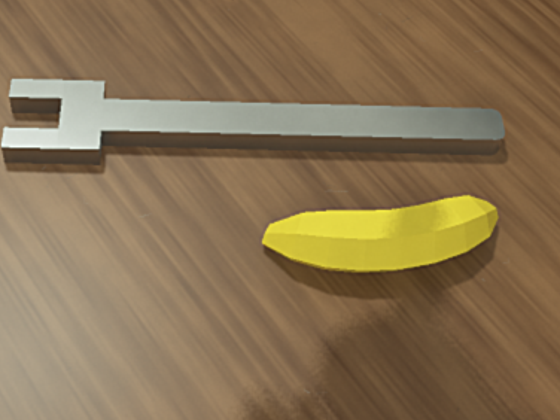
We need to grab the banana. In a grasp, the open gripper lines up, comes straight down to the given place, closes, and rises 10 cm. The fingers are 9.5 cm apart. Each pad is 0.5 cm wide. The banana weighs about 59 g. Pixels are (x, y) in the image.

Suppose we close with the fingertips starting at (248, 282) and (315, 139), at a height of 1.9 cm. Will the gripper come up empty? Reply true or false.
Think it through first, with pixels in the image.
Way in: clear.
Between the pads: nothing. They close 0.3 cm short of it.
Answer: true
